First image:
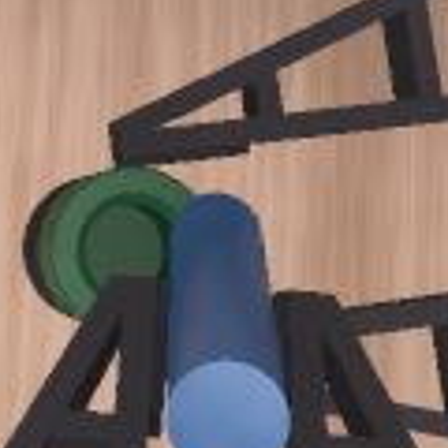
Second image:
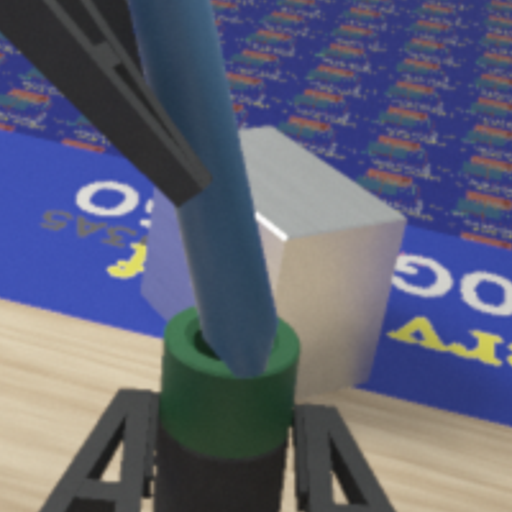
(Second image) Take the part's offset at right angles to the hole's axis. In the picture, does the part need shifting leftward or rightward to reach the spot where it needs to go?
It needs shifting leftward.
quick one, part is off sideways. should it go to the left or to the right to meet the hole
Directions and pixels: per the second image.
to the left
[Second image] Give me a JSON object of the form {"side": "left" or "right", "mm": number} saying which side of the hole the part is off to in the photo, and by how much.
{"side": "right", "mm": 3}
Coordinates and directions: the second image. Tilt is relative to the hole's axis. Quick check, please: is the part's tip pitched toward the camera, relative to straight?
Yes
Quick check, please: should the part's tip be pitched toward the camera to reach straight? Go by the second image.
No
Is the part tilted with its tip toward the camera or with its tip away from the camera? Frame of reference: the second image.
It's tilted 12° with its tip toward the camera.
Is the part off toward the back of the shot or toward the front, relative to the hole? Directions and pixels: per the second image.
Toward the front
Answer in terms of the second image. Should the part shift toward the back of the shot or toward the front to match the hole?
Toward the back
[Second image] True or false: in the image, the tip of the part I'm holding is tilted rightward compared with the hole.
True
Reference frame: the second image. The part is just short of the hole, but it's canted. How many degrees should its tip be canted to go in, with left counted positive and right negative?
+17°
